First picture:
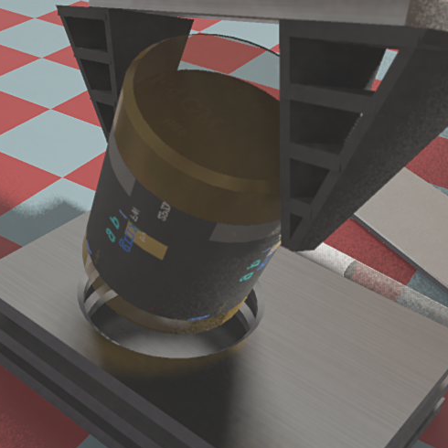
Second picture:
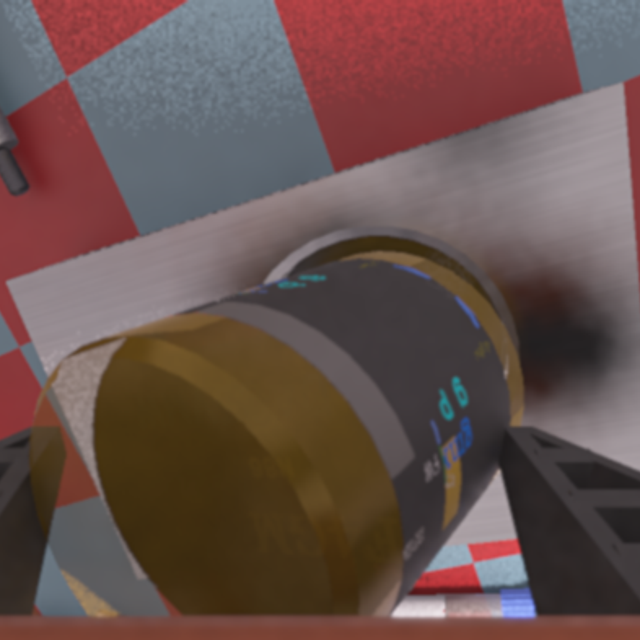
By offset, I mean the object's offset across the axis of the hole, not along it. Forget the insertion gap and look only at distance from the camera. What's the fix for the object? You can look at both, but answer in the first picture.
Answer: Move it toward the camera.
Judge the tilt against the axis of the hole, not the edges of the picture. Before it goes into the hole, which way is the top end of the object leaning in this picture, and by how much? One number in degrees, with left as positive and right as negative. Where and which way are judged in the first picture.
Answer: -11°
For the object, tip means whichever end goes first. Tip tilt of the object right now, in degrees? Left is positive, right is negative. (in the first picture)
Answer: +11°
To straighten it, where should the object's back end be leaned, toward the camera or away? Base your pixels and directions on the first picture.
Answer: It should be leaned away from the camera.
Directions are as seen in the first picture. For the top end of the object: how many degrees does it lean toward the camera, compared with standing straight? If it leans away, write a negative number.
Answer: +16°
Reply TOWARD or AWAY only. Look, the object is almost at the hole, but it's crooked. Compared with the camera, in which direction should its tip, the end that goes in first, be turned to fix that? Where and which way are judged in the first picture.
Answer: TOWARD
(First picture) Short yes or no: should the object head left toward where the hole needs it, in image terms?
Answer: No
